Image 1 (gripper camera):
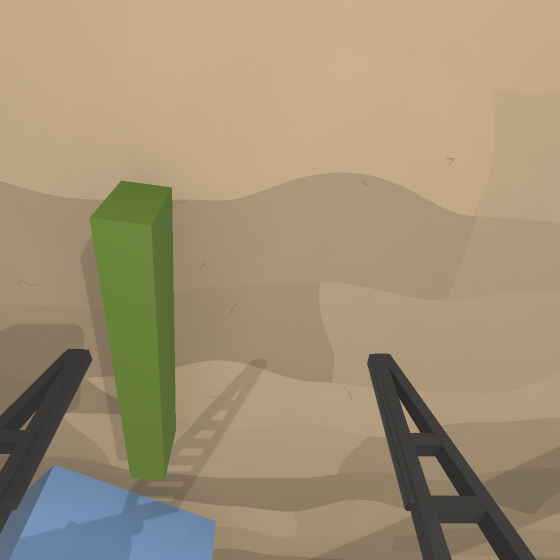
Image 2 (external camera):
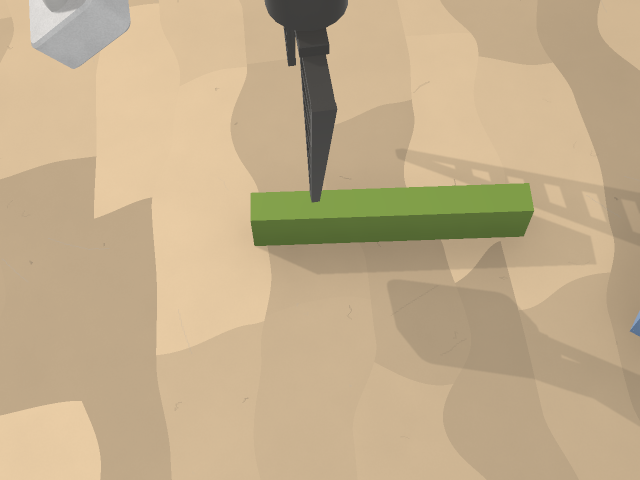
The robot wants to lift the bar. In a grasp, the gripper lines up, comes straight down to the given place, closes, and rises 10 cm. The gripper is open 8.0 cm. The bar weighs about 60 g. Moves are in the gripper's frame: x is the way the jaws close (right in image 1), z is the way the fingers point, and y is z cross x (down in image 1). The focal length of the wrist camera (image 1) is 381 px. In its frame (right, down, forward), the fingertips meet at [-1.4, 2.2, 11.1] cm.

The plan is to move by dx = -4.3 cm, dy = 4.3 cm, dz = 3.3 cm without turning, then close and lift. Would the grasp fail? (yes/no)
no

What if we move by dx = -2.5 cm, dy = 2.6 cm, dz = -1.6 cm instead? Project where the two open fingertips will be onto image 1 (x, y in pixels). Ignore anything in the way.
[5, 456] and [281, 457]

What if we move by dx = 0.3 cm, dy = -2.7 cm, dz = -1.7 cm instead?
[43, 327] and [420, 333]
